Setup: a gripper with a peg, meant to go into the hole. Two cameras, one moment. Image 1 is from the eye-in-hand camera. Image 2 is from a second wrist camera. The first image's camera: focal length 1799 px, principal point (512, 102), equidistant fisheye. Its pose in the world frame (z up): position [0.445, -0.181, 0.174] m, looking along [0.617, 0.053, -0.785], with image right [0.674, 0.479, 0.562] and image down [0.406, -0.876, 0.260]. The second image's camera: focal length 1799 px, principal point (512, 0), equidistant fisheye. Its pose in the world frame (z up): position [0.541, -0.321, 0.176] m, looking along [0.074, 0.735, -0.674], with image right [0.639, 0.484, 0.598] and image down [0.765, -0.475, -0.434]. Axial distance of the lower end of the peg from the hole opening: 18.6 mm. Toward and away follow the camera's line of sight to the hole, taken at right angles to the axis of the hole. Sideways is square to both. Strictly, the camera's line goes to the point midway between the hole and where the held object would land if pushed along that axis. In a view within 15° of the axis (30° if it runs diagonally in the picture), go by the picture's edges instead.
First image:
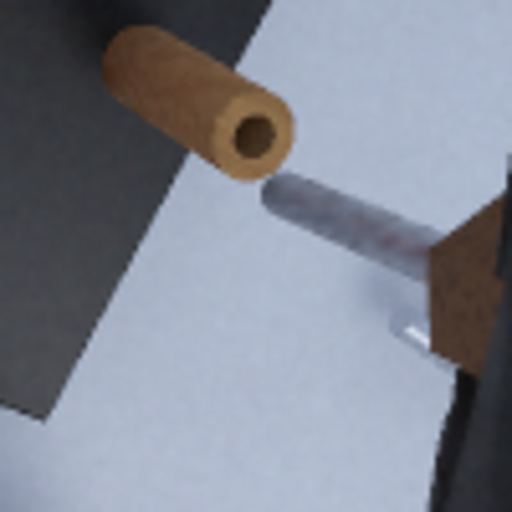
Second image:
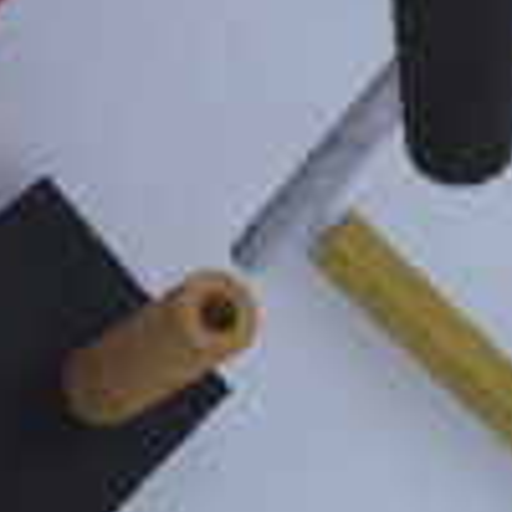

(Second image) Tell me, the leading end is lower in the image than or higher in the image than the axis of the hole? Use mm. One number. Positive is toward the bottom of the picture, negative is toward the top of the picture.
-3.6

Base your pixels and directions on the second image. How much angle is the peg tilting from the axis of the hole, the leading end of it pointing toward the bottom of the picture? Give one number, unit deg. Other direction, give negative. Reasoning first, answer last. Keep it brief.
Leading end at (250, 256)
30 mm back along its center line: (367, 124)
If it were straight, that would be at (384, 167)
The difference has a component of 45.8 px toward the top of the picture
At about 9.07 px/mm, that's 45.8 / 9.07 = 5.0 mm
Its back end leans asin(5.0 / 30) = 10° that way, so its leading end points toward the bottom of the picture
=> 10

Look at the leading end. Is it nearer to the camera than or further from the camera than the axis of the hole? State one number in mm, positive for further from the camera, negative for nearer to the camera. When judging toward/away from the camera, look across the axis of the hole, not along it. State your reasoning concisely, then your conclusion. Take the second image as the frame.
The second image: leading end at (250, 256), hole at (219, 311)
The first image: leading end at (282, 193), hole at (254, 137)
Let g be the gap along the axis, d the offset away from the second image's camera, and s the offset downward in the second image
s ≈ -3.6 mm
In the second image it looks 6.9 mm out along the axis: 0.56 g + 0.83 d + 0.01 s = 6.9
In the first image it looks 3.9 mm across the axis (down is positive): -0.99 d + 0.1 s = 3.9
Solving: g = 18.8 mm, d = -4.3 mm
=> -4.3
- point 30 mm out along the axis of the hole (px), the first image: (372, 210)
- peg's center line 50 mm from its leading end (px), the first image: (486, 280)
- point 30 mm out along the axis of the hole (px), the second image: (338, 235)
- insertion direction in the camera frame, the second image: [-0.60, 0.43, 0.67]
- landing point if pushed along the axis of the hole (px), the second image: (181, 303)
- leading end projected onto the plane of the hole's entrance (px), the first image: (215, 149)

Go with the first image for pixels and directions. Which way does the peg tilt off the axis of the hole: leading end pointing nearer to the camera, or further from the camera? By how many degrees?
further, 9°

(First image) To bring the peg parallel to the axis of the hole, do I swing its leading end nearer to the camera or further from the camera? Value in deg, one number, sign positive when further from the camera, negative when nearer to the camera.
-9
